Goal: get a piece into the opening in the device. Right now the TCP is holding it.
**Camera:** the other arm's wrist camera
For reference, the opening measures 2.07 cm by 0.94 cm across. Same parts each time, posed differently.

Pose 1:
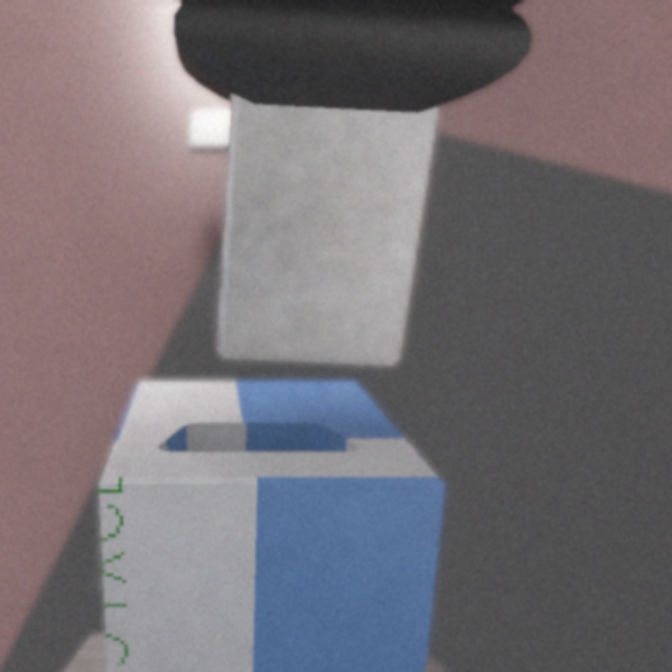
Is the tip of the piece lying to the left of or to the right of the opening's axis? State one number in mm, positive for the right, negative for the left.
4.8
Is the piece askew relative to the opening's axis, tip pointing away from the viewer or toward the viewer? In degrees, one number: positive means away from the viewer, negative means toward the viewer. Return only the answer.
4
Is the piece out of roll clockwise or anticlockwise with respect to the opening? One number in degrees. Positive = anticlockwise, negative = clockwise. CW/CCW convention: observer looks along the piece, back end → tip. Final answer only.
1

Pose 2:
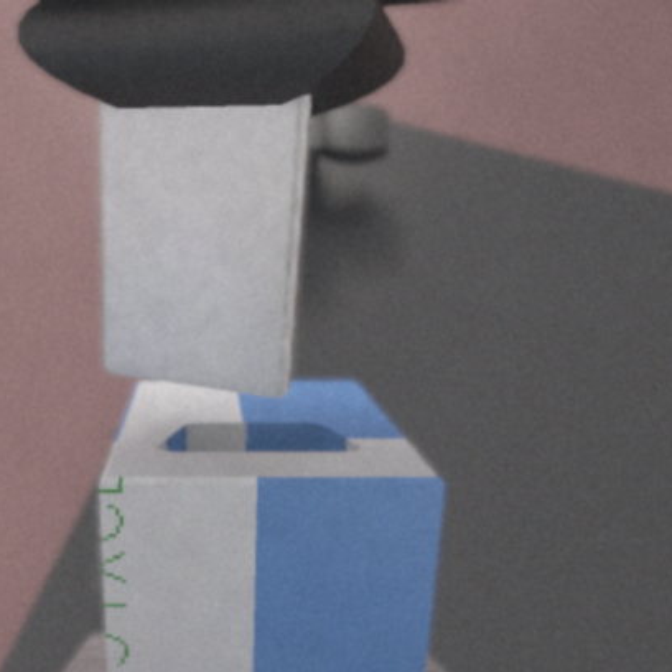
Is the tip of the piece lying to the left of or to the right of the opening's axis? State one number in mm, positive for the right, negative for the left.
-5.5
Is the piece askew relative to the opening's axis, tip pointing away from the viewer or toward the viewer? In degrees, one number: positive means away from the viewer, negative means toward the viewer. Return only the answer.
0
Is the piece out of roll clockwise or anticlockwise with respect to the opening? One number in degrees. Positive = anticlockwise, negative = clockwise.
-23

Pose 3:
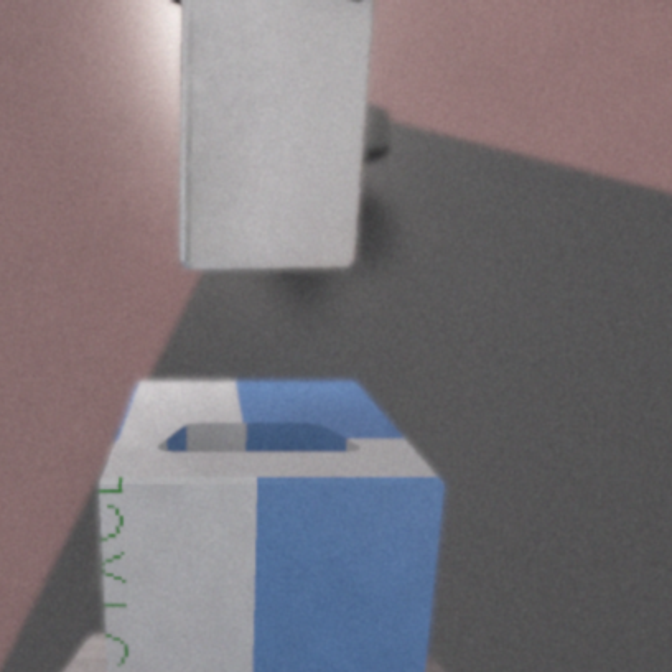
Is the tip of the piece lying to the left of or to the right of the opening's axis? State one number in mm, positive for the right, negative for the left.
-0.4
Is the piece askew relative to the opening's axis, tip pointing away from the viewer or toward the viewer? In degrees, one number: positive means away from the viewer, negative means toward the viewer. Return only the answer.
0
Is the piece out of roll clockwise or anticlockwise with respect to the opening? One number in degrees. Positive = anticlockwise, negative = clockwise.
22

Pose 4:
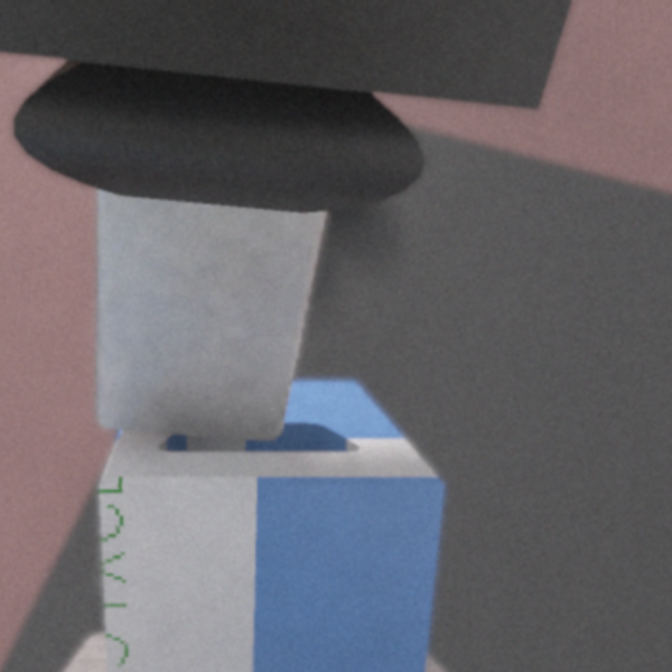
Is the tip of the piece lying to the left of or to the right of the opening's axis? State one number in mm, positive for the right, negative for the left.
-7.3
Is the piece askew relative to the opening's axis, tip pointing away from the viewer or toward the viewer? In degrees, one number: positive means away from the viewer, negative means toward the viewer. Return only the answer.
19
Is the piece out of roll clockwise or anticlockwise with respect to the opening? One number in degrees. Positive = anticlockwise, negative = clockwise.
1

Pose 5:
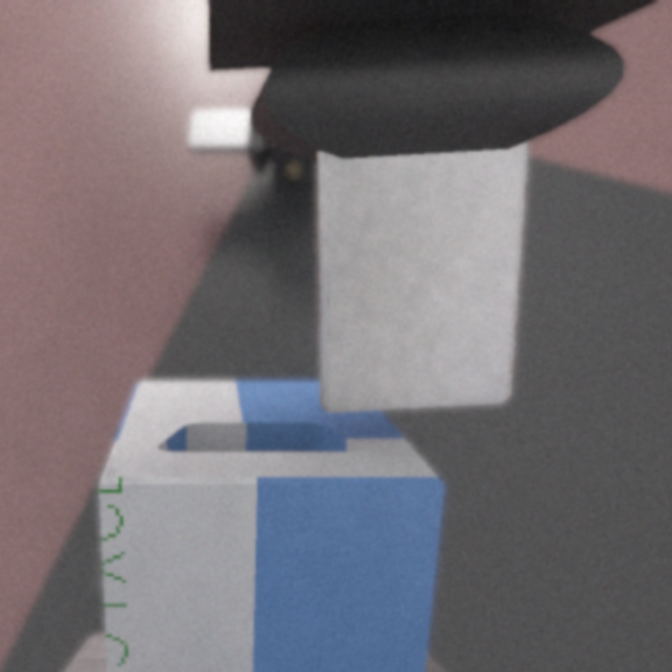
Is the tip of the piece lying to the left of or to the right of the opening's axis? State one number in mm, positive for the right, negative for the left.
15.5
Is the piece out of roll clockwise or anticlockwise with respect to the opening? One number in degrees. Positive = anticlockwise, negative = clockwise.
0

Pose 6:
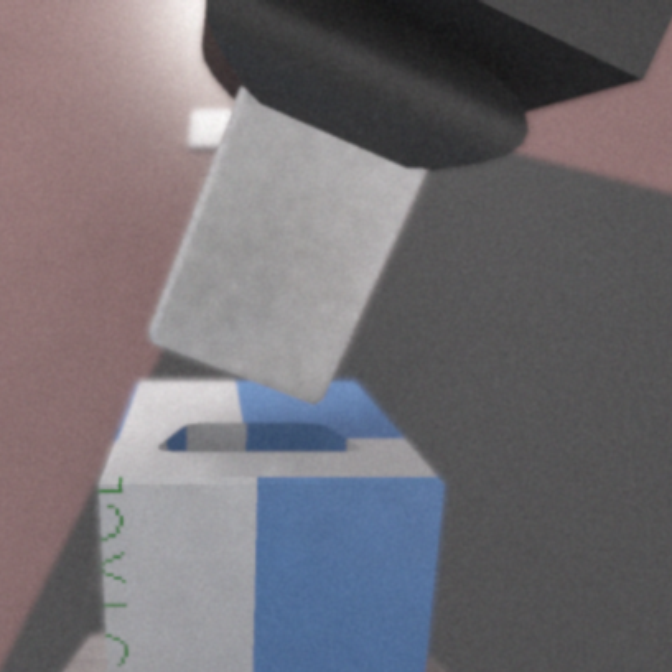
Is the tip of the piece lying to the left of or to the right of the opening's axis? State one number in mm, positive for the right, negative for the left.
-2.8
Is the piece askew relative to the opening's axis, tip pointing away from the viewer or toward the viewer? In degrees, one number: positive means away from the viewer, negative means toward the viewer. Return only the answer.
-2
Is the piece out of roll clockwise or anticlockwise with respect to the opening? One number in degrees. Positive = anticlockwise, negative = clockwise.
2

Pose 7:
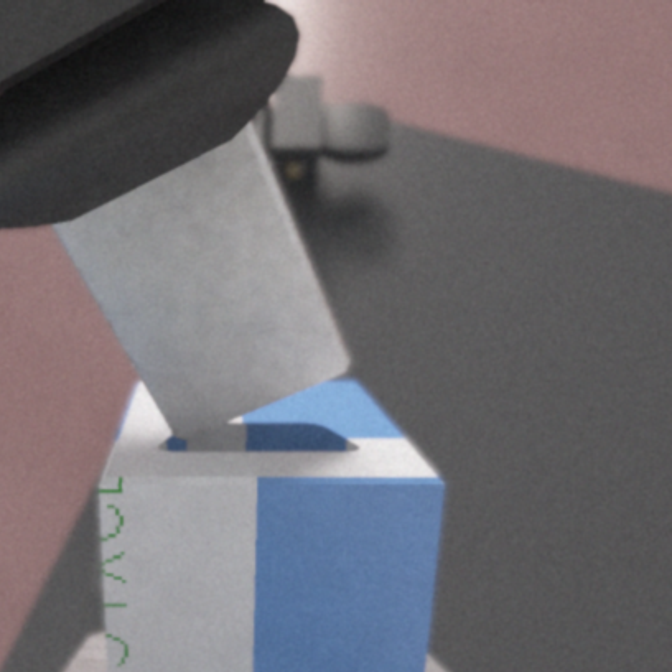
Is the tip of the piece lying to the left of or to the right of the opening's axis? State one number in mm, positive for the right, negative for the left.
0.3
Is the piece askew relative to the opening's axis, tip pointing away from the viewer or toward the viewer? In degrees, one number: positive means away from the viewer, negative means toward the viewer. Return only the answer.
15
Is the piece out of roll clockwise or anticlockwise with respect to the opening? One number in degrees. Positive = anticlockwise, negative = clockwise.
-2

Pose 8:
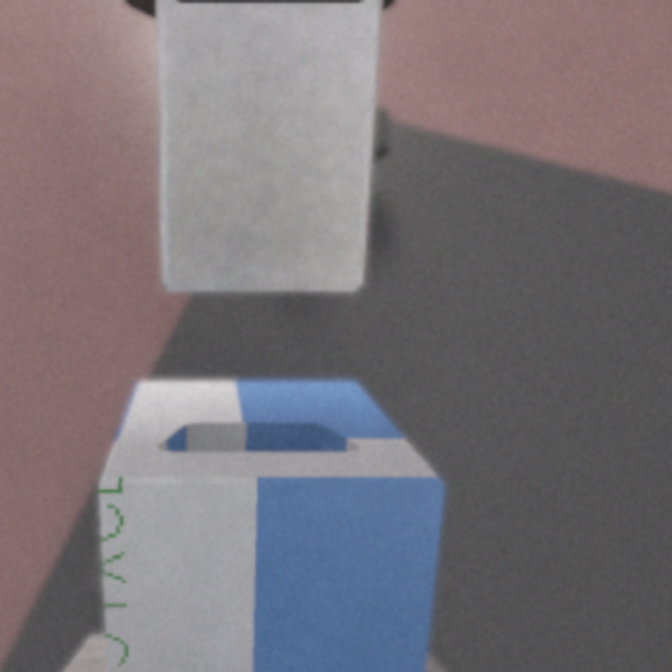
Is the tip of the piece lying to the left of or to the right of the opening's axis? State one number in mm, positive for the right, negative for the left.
0.0
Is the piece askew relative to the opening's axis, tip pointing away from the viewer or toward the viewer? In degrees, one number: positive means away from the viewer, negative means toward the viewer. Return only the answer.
0
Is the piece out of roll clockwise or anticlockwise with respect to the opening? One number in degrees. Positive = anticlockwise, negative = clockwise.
0
